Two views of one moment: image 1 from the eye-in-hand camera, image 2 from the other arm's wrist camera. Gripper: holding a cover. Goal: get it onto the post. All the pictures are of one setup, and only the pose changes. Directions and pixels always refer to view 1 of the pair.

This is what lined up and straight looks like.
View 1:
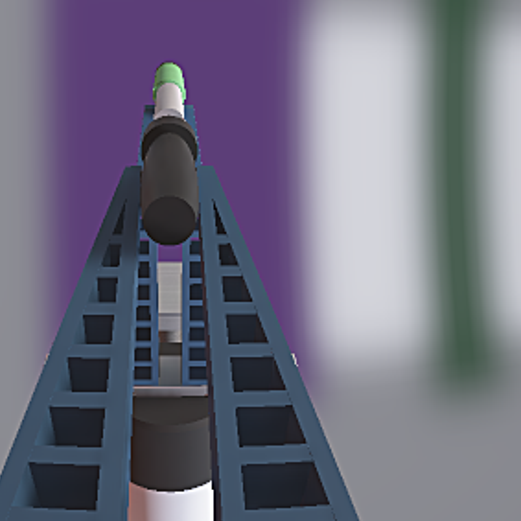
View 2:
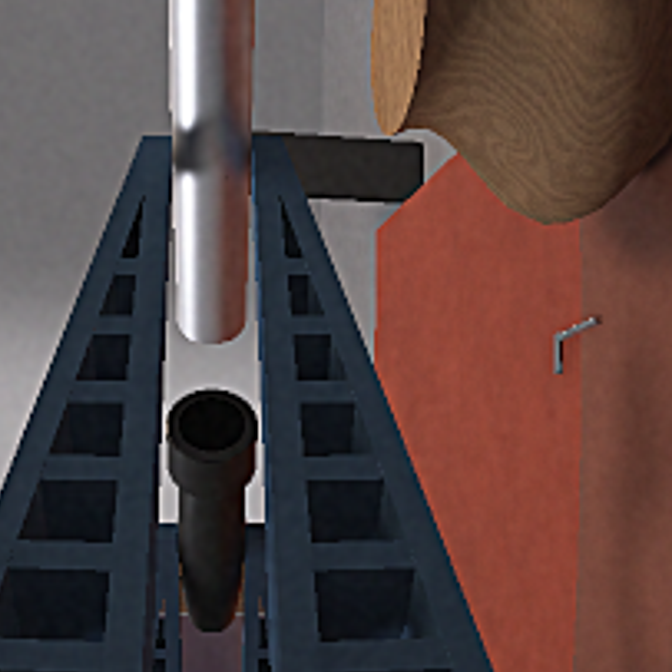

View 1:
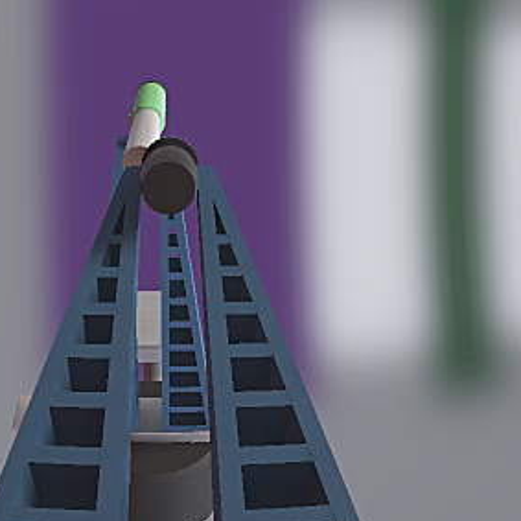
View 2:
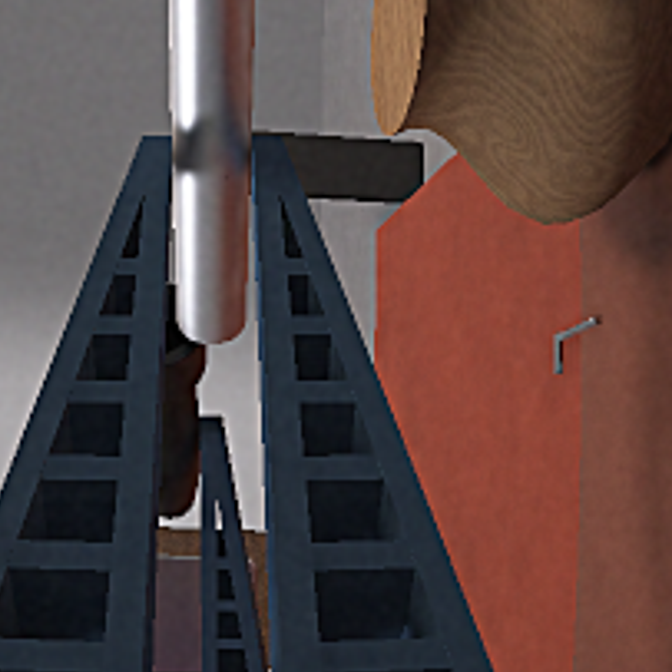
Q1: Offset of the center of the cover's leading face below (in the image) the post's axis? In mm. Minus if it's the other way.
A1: -0.4

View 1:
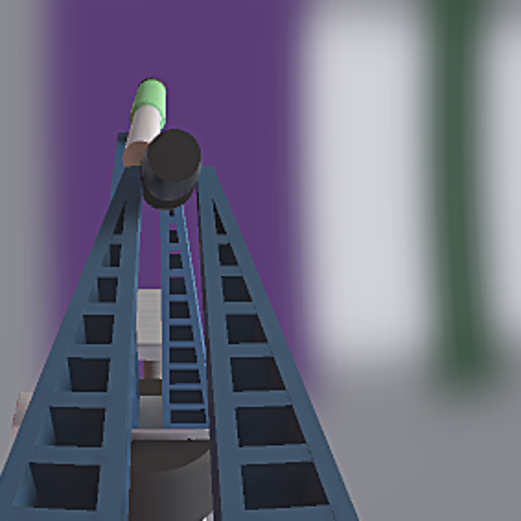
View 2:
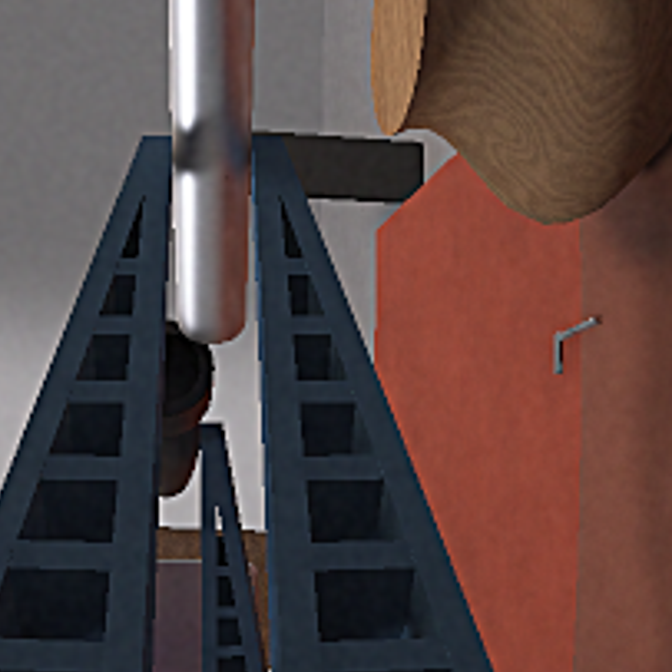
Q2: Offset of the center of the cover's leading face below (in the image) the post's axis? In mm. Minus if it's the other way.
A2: 6.6
